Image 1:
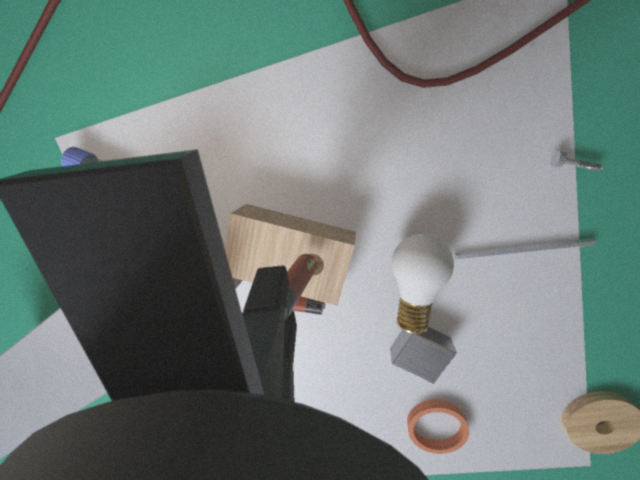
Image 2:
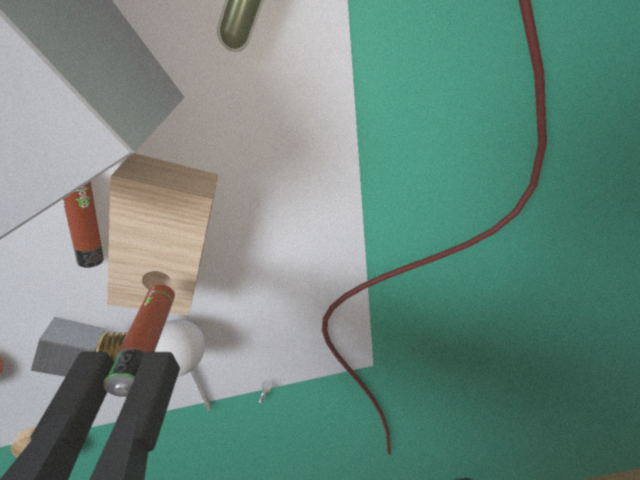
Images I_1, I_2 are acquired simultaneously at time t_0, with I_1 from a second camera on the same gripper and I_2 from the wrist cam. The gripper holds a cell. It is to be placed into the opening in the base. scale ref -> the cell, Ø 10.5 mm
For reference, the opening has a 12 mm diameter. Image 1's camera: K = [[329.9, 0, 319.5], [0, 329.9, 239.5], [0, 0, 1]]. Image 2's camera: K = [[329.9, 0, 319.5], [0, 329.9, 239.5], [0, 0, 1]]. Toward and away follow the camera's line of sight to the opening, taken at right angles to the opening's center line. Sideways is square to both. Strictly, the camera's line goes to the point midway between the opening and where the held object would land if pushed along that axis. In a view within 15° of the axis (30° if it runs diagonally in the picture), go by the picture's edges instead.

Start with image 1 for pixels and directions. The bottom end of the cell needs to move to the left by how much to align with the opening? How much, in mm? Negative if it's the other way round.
-2.5
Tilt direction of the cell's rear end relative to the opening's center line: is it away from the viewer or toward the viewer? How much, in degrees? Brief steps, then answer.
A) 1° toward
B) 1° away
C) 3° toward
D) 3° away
Tip at (307, 263)
20 mm back along its center line: (294, 281)
If it were straight, that would be at (298, 281)
The difference has a component of 1.9 px away from the viewer
At about 2.14 px/mm, that's 1.9 / 2.14 = 0.9 mm
Its rear end leans asin(0.9 / 20) = 3° that way, so its tip points toward the viewer
So: D
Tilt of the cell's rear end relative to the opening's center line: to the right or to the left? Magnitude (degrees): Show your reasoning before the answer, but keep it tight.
Tip at (307, 263)
20 mm back along its center line: (294, 281)
If it were straight, that would be at (298, 281)
The difference has a component of 3.7 px to the left
At about 2.4 px/mm, that's 3.7 / 2.4 = 1.5 mm
Its rear end leans asin(1.5 / 20) = 4° that way, so its tip points to the right
So: 4° left
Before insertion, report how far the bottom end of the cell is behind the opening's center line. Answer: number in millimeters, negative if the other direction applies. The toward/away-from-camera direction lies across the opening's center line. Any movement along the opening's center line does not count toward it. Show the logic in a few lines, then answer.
Image 1: tip at (307, 263), opening at (312, 264)
Image 2: tip at (161, 294), opening at (157, 281)
Let g be the gap along the axis, d the offset away from image 1's camera, and s the offset to the right in image 1
s ≈ -2.5 mm
In image 1 it looks 0.5 mm out along the axis: 0.41 g + 0.91 d + 0.02 s = 0.5
In image 2 it looks 4.2 mm out along the axis: 0.68 g + 0.73 s = 4.2
Solving: g = 8.9 mm, d = -3.4 mm
So: -3.4
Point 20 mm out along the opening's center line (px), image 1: (305, 281)
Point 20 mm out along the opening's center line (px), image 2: (143, 316)
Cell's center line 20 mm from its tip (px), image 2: (146, 328)
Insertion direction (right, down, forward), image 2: [-0.15, -0.56, 0.82]
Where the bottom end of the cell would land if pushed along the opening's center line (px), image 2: (166, 280)
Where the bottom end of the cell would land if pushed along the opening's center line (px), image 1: (310, 257)
